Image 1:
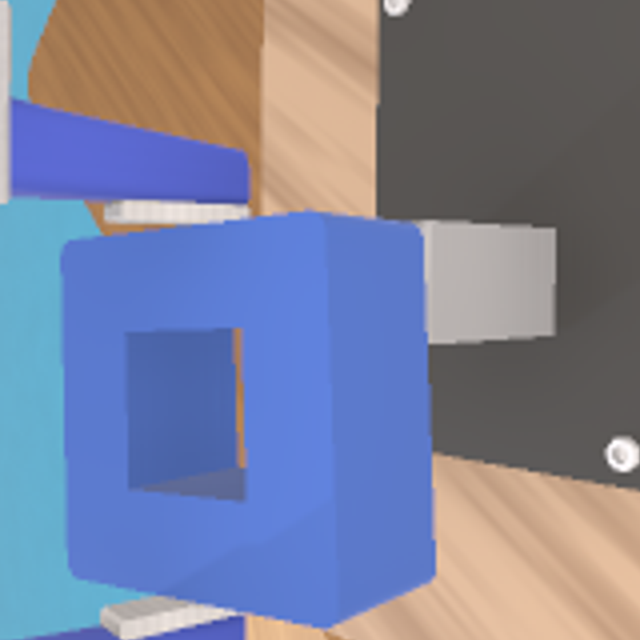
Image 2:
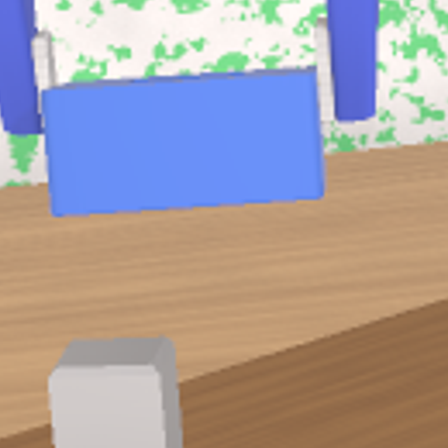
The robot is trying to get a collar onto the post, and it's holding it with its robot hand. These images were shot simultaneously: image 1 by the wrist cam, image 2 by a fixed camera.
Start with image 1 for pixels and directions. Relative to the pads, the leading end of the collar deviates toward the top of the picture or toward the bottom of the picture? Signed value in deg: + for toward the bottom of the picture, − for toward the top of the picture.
1
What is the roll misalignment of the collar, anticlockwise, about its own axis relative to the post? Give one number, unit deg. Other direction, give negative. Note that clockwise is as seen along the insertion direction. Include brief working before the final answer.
Across its leading end, its midline runs from [284, 235] to [294, 564]
Matched to the post, that would run from [293, 235] to [285, 562]
So it's rolled about 4° anticlockwise
Final answer: 4
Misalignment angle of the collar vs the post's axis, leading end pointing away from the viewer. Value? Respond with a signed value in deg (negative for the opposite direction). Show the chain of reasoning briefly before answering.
If it were straight, the collar would be seen about 48° from end-on
It's seen about 39° from end-on
Its back end leans 48 - 39 = 9° toward the viewer, so its leading end points away from the viewer
Final answer: 9
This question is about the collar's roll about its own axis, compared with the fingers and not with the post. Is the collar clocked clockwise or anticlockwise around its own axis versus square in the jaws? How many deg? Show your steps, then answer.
Across its leading end, its midline runs from [284, 235] to [294, 564]
Square in the fingers, that would run from [293, 235] to [286, 562]
So it's rolled about 4° anticlockwise
Final answer: 4° anticlockwise
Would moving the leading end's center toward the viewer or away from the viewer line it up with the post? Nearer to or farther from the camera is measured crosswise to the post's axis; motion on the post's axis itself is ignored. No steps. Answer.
Away
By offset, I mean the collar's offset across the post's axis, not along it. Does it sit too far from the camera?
No.
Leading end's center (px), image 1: [289, 398]
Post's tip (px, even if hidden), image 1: [379, 281]
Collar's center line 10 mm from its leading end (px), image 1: [235, 405]
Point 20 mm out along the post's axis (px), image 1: [277, 282]
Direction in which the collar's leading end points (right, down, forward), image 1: [0.61, 0.02, 0.80]
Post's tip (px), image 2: [111, 352]
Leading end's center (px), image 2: [195, 196]
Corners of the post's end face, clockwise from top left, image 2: [73, 340], [164, 336], [151, 364], [56, 367]
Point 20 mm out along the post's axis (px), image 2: [100, 229]
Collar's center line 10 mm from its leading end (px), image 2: [190, 133]
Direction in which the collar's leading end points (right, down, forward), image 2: [0.06, 0.99, 0.16]
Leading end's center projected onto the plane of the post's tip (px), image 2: [206, 337]
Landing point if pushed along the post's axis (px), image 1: [410, 384]
